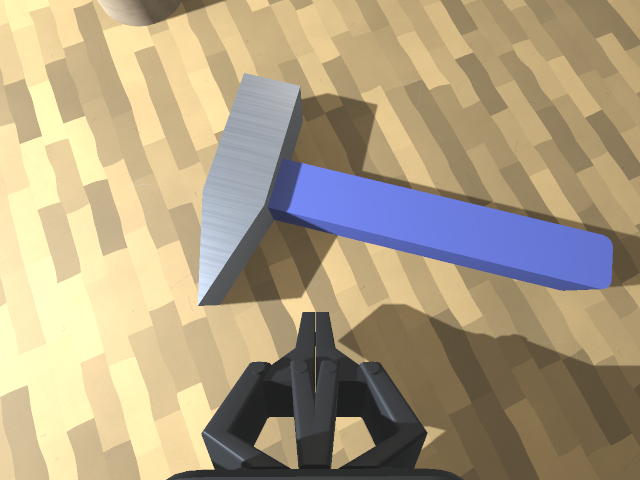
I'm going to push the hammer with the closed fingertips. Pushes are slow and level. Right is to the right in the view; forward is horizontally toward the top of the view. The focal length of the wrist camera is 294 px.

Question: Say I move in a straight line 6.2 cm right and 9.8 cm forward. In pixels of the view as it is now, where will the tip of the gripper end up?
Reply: [431, 139]

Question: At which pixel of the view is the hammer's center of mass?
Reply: [267, 179]

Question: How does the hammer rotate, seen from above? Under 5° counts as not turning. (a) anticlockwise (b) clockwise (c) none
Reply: a

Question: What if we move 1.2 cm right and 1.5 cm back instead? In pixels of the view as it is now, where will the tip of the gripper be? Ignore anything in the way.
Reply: [341, 364]

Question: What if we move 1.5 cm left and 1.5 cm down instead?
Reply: [285, 327]
